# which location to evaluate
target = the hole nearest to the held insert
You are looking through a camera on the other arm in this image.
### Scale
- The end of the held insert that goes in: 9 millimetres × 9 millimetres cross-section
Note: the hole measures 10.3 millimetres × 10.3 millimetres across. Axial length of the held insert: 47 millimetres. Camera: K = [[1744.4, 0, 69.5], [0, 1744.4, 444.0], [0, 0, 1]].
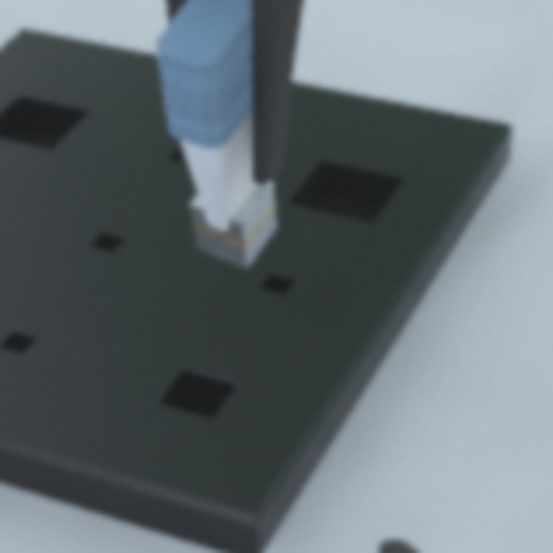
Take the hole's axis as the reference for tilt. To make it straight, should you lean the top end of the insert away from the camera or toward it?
away

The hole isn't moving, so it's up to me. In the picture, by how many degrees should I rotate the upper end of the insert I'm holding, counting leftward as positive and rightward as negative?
-5°

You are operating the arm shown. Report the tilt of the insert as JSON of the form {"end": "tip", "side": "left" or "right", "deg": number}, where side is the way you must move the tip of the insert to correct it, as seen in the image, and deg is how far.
{"end": "tip", "side": "left", "deg": 5}

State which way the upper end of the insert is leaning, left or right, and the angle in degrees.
Left, 5 degrees

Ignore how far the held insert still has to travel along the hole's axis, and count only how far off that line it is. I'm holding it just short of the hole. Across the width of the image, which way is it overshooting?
To the right.

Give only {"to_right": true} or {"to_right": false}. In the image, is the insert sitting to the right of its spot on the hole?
{"to_right": true}
